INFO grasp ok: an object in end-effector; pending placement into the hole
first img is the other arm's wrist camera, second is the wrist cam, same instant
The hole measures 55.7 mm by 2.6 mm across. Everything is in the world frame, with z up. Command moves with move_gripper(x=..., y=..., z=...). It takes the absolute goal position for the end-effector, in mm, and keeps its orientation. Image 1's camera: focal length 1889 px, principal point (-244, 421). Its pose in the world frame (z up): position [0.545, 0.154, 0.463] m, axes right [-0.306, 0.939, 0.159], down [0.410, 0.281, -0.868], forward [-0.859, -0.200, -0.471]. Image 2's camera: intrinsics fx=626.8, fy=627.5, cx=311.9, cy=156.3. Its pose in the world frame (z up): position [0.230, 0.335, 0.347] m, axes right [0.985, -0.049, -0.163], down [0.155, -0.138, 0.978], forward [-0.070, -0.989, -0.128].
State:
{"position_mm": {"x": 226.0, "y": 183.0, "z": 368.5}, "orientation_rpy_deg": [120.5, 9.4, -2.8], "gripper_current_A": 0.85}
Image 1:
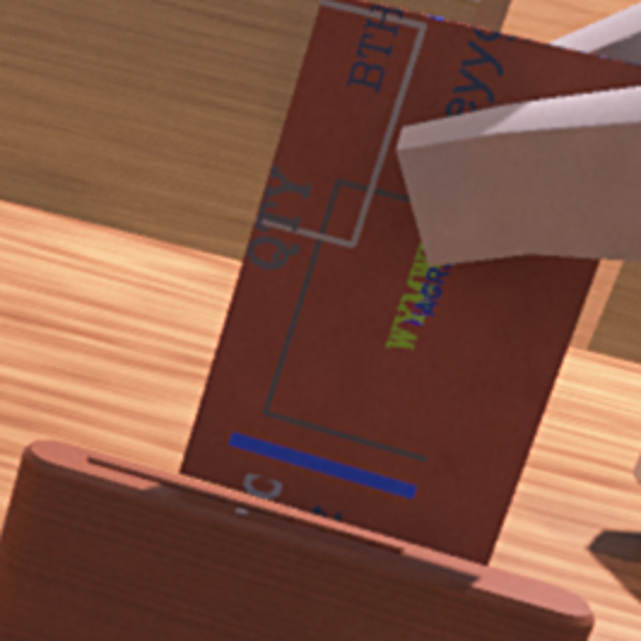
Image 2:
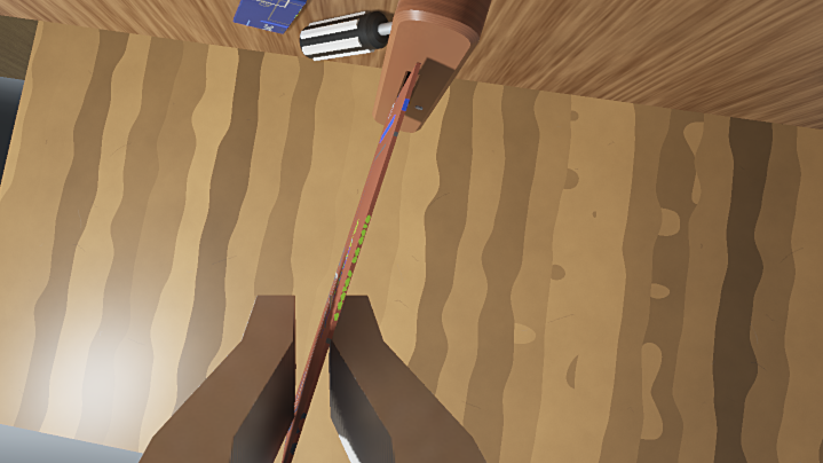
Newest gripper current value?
0.85 A
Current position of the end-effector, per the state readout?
{"x": 226.0, "y": 183.0, "z": 368.5}
